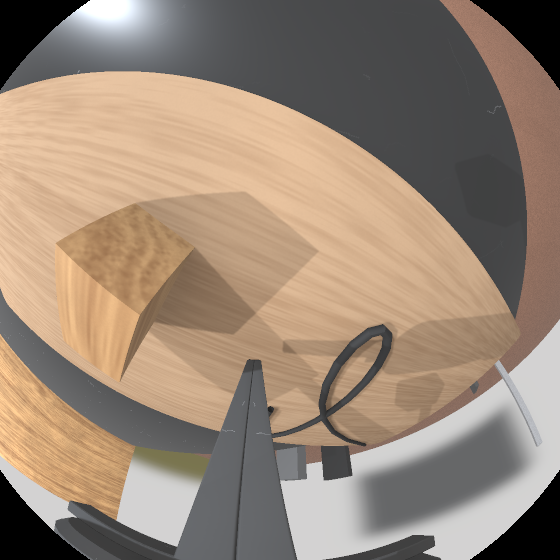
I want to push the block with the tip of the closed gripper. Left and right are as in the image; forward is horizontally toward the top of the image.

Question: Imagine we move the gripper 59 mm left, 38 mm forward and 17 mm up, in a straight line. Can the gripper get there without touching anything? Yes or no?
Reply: No

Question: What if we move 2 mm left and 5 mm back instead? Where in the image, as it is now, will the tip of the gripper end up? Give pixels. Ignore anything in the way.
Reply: (252, 370)

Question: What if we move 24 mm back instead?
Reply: (258, 387)

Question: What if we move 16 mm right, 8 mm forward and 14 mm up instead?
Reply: (287, 380)
